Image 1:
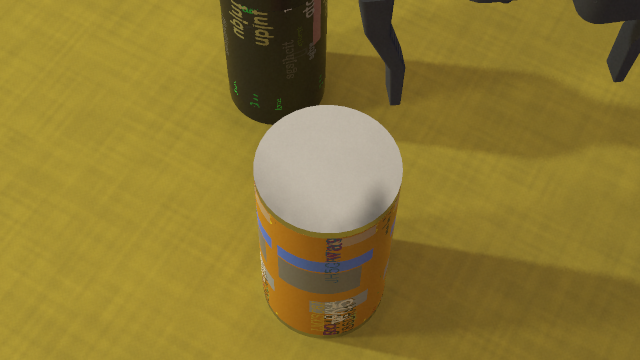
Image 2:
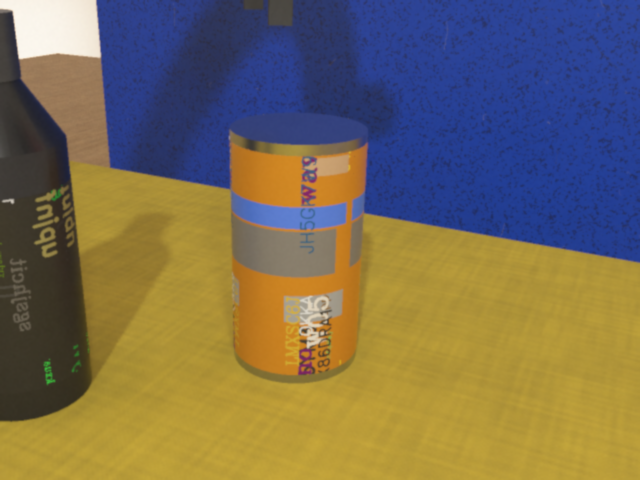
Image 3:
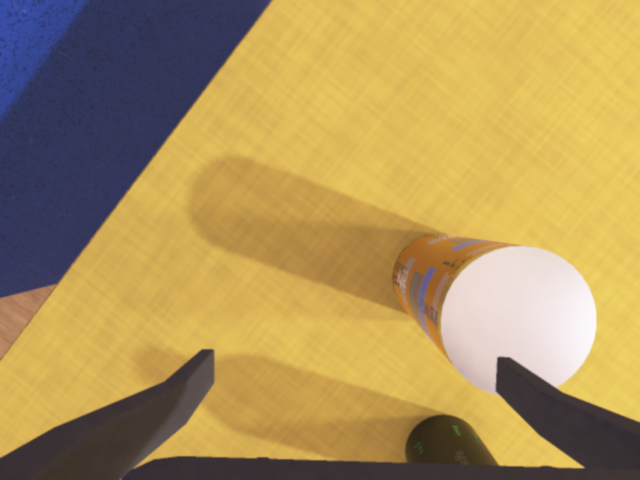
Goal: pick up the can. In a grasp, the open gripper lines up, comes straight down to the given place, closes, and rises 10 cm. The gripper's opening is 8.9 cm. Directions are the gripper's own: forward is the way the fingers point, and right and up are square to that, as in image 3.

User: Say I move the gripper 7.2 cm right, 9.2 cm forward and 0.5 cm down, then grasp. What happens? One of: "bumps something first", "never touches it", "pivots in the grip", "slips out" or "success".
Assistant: success

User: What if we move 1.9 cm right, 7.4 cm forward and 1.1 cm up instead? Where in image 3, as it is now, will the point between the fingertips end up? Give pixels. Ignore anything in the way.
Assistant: (382, 292)

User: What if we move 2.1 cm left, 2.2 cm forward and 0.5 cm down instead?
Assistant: (292, 359)

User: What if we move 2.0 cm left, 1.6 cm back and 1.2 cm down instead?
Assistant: (286, 433)

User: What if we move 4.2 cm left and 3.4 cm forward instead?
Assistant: (244, 334)

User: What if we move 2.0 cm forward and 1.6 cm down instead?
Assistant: (349, 392)

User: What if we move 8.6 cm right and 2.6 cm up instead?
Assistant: (635, 294)

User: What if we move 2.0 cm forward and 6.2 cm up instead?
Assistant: (355, 180)
